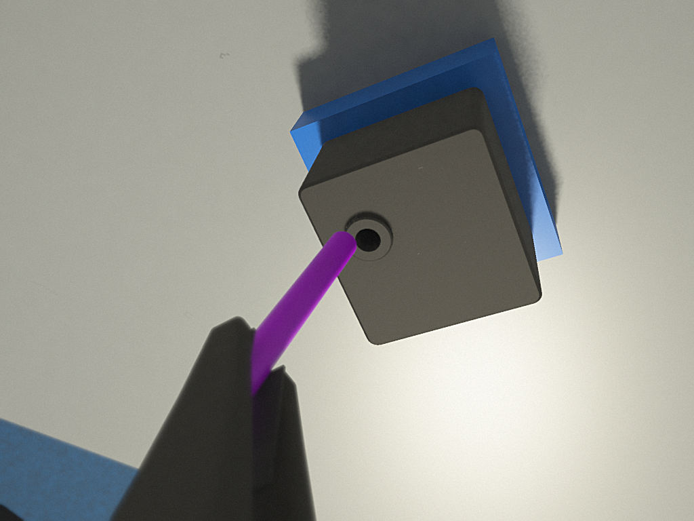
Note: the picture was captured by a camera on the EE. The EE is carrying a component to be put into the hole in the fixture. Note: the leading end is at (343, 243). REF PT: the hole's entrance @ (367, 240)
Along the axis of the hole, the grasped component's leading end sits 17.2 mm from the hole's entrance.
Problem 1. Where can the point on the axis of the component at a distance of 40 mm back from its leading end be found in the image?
(262, 350)
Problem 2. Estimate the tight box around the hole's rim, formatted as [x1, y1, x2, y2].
[354, 228, 380, 251]
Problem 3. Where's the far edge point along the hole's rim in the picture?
(364, 251)
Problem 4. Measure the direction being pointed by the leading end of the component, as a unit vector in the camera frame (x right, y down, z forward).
[0.30, -0.42, 0.85]
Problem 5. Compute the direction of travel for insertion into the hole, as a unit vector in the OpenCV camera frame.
[0.15, -0.47, 0.87]
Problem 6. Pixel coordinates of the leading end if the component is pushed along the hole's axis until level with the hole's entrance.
(355, 208)
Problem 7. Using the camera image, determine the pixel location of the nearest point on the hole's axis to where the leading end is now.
(357, 278)
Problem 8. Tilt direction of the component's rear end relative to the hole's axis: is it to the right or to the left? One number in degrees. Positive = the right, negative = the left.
-9.1
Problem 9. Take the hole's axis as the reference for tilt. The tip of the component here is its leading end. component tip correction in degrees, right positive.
-9.1
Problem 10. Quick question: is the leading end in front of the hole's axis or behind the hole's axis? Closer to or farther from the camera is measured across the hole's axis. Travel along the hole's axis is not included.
In front
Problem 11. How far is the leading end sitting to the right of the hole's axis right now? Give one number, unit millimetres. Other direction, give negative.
-5
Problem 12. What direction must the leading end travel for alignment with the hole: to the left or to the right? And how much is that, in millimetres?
Right, 5 mm
